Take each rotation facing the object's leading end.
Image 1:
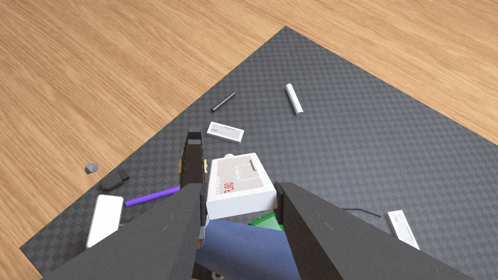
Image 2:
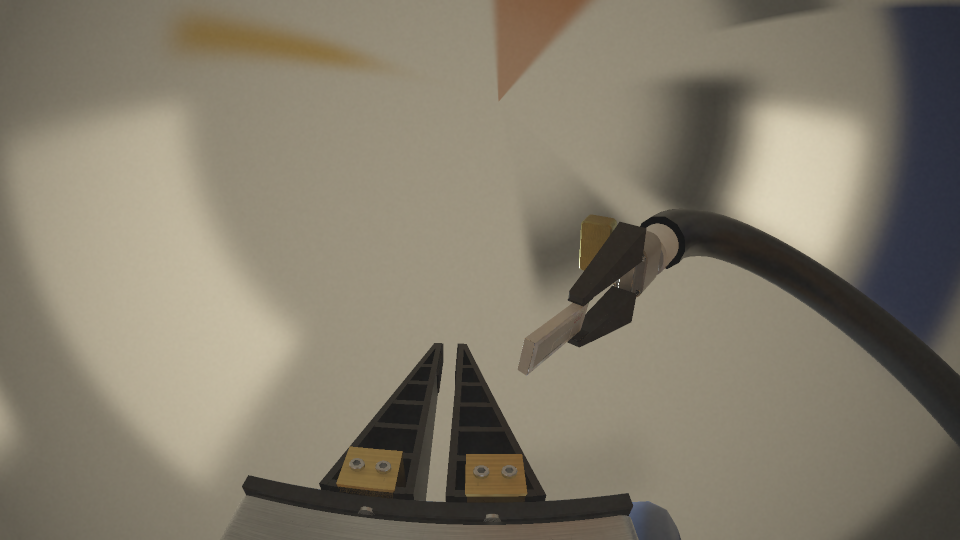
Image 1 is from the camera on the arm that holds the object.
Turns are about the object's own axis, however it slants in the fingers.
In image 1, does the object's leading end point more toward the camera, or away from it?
Away
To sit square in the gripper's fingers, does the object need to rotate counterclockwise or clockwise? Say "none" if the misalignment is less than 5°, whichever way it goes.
Counterclockwise
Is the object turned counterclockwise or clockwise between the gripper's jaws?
Clockwise
